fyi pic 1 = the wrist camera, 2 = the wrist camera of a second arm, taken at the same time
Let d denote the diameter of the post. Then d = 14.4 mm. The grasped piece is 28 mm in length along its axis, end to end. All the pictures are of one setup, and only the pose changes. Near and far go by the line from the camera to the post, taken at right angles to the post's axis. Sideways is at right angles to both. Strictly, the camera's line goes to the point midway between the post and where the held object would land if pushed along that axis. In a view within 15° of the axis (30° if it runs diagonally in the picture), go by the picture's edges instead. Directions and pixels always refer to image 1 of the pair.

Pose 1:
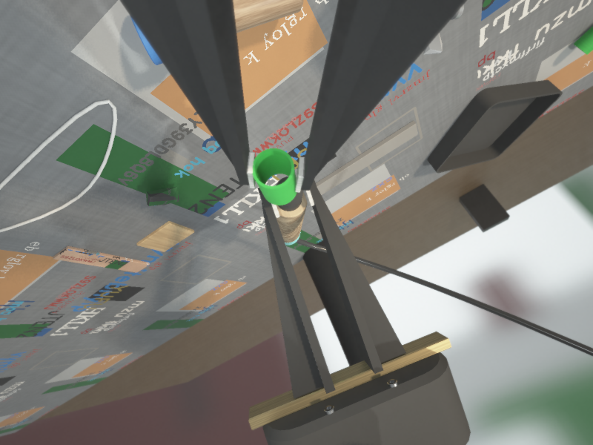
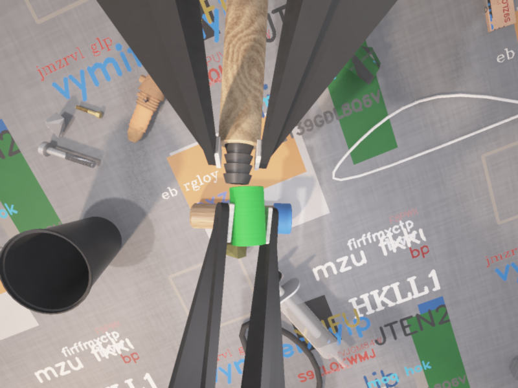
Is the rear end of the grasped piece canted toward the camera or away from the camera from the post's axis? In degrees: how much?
Toward, 2°
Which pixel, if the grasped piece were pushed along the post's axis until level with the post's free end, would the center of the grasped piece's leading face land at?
(279, 189)
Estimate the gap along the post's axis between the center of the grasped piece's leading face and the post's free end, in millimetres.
1.4 mm

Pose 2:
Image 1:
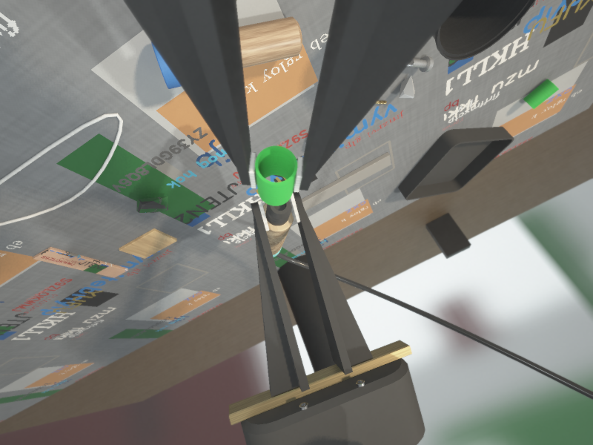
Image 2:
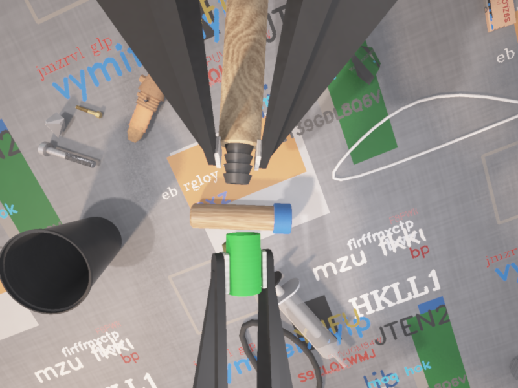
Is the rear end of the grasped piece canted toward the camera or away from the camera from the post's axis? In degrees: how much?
Toward, 2°
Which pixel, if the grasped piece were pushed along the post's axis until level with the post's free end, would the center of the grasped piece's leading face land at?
(272, 205)
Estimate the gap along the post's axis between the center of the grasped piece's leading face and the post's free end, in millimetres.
24.2 mm

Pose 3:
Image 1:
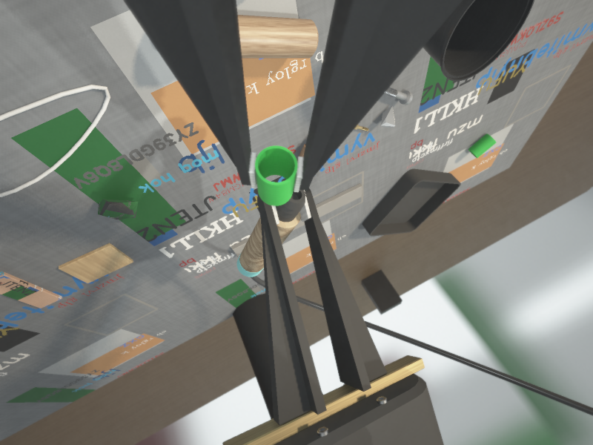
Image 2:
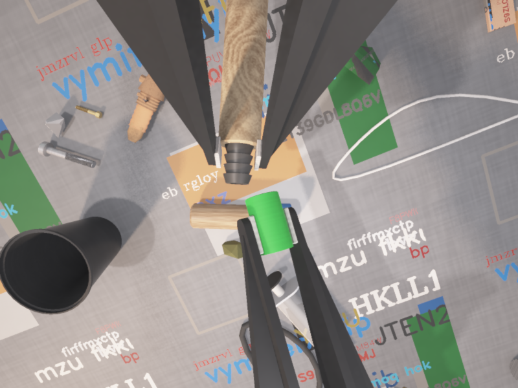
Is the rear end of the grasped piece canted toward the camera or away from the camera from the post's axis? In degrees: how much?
Toward, 18°
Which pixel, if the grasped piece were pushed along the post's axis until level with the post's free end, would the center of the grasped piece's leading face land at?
(272, 194)
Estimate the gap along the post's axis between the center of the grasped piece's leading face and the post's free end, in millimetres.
5.3 mm

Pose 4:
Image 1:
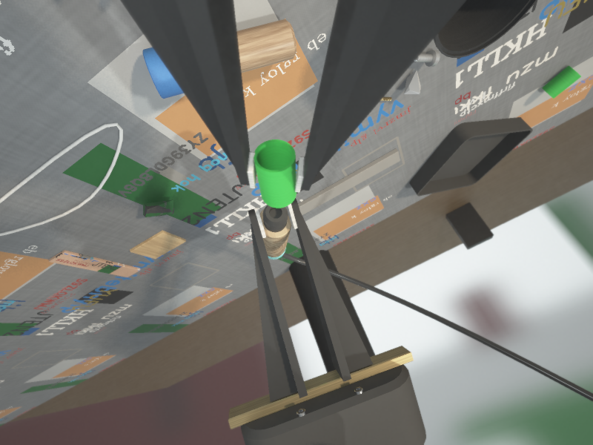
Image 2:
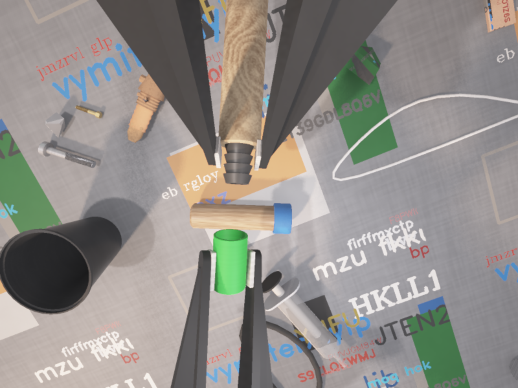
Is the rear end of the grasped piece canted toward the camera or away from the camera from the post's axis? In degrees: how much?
Away, 13°
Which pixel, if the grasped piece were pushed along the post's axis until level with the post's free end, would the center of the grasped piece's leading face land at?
(277, 208)
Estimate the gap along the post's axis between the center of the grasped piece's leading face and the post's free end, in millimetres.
25.1 mm

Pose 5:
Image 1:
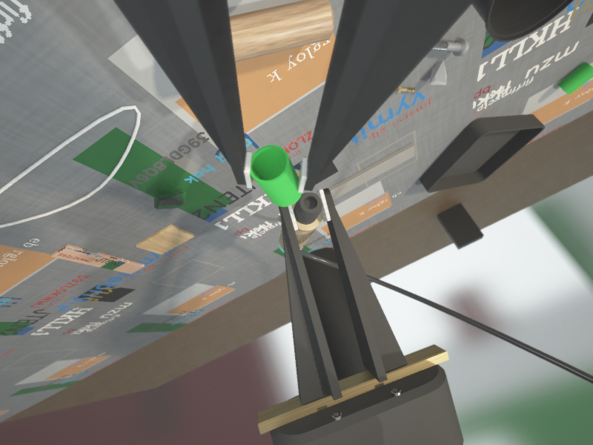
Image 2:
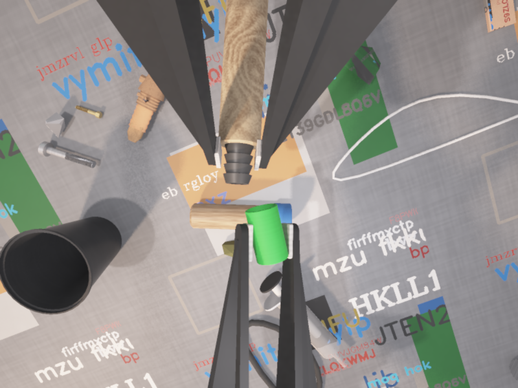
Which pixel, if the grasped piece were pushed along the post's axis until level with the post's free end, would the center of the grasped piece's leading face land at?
(283, 197)
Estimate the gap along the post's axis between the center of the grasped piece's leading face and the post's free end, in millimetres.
11.1 mm

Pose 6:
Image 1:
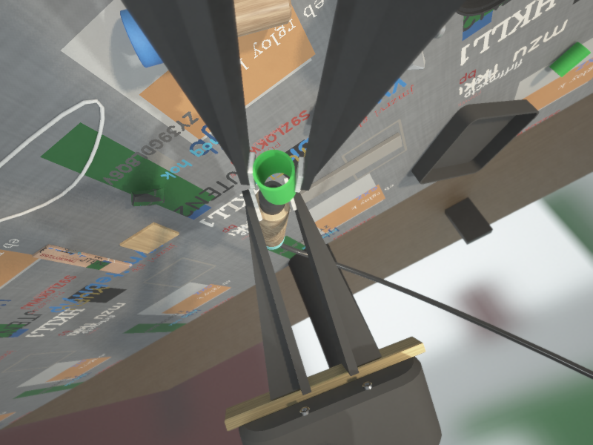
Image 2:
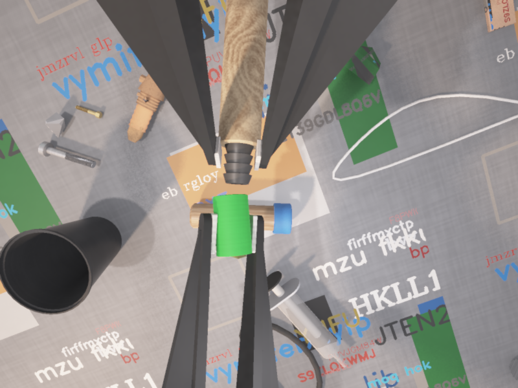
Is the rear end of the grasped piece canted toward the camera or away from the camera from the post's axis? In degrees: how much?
Toward, 6°
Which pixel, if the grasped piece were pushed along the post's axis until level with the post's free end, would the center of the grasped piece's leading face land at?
(278, 192)
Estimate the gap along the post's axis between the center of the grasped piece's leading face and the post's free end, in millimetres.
6.3 mm
